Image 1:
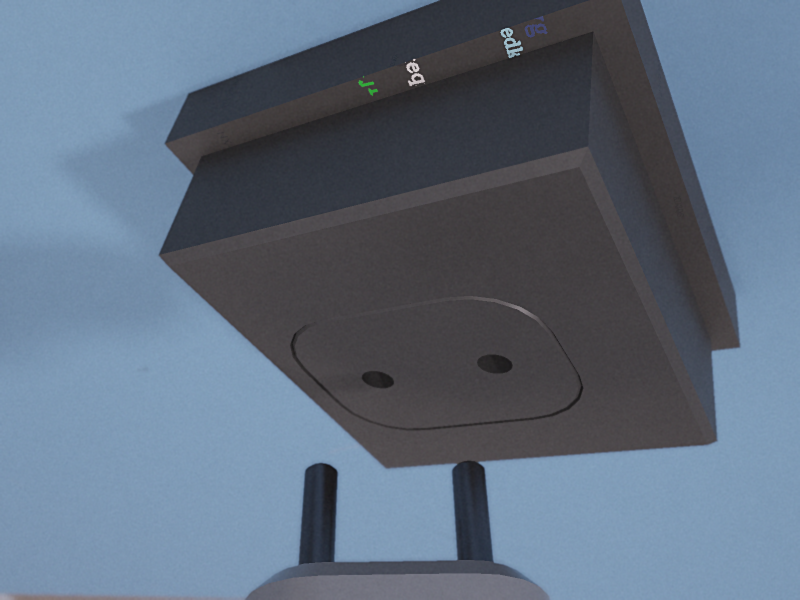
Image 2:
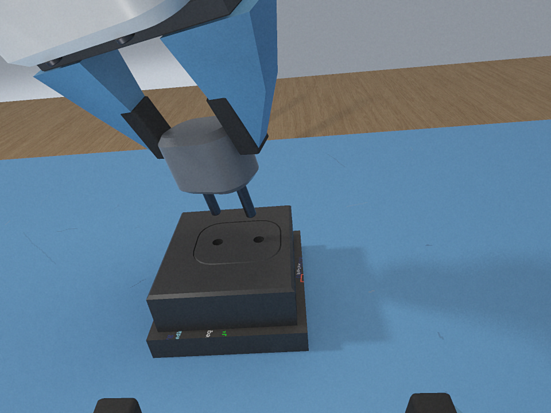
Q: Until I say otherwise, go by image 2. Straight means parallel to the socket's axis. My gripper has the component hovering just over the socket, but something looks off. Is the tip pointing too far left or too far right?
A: Too far right.

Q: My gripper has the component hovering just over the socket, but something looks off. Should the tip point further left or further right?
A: Further left.

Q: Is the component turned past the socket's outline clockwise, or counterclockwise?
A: clockwise

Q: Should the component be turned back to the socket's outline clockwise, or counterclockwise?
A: counterclockwise

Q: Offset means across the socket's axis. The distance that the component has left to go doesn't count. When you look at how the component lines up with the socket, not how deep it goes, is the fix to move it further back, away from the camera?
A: Yes

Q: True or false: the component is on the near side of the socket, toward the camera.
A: True

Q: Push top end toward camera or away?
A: toward
